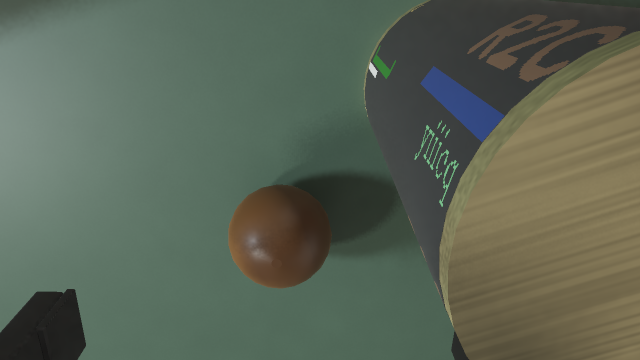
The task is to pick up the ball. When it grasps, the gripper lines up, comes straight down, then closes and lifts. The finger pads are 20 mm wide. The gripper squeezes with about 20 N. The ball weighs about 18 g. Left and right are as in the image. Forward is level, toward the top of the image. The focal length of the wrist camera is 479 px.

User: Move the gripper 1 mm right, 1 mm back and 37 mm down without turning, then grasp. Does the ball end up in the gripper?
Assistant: No

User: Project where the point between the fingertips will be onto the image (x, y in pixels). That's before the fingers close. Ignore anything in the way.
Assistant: (281, 253)

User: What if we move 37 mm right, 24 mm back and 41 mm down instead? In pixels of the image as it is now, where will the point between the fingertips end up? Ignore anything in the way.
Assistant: (379, 300)

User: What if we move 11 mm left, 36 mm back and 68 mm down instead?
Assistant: (261, 287)
